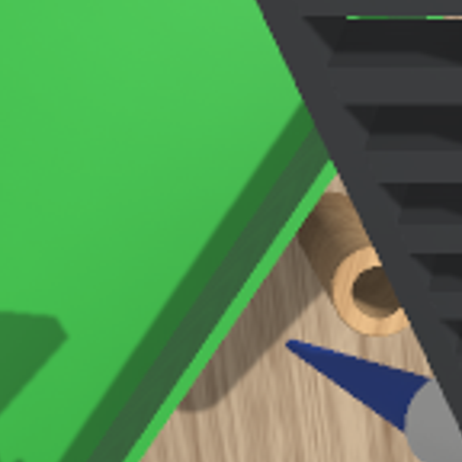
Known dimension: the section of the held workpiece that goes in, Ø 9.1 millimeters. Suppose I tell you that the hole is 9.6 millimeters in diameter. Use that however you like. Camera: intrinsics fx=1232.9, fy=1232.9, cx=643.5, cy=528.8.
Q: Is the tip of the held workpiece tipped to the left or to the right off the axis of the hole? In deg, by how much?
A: 20° left
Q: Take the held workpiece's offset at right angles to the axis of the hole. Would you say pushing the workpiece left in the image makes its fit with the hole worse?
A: Yes
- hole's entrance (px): [378, 292]
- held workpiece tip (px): [291, 344]
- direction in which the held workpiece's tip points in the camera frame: [-0.64, -0.32, 0.70]
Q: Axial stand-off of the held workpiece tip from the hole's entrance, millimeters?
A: Unclear from nearly end-on: probably 20 to 44 mm. A look from the side would help.
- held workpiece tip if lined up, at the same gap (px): [413, 341]
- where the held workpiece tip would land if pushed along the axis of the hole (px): [273, 294]
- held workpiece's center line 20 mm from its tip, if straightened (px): [304, 380]
